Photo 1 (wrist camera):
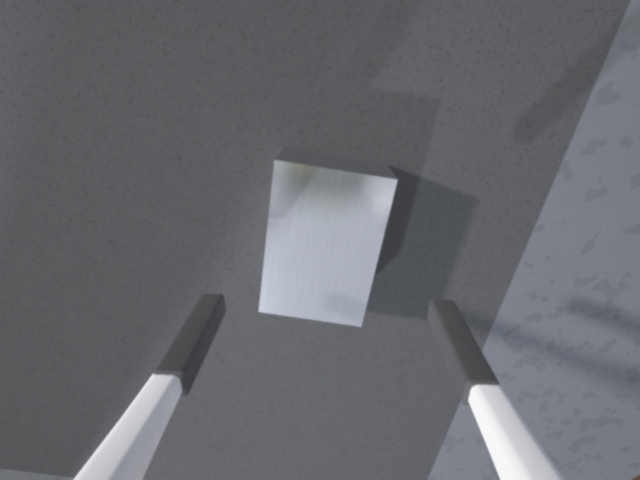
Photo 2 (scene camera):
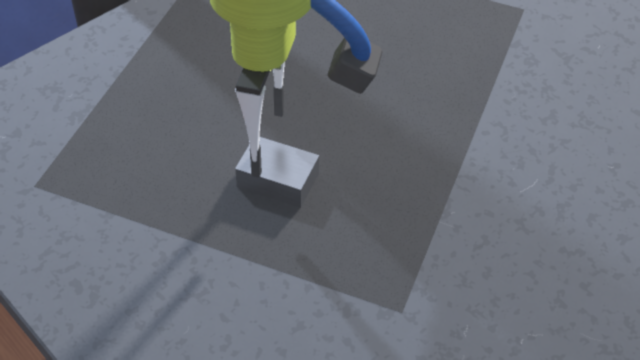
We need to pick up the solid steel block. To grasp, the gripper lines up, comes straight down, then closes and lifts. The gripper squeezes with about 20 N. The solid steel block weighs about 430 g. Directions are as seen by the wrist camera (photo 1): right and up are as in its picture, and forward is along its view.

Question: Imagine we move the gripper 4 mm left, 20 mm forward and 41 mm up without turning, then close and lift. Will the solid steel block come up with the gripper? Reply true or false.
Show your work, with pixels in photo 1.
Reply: Open fingertips: [228, 178] and [399, 181]
Their height above the table: 13 mm
Way in: clear.
The fingers overlap it by 11 mm from their tips.
Width at the pads: 39 mm
Once gripped, the pads press on it head-on.
Weight: about 430 g
Center of mass: [322, 237], 23 mm horizontally from the middle of where it's gripped
The pads can hold that.
Answer: true

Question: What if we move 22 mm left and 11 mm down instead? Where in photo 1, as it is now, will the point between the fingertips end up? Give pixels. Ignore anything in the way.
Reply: [252, 343]

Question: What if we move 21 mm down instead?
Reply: [326, 378]

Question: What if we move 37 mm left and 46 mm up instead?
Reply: [200, 149]

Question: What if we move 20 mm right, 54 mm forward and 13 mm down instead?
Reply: [369, 313]

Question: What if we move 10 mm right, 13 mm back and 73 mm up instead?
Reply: [365, 34]
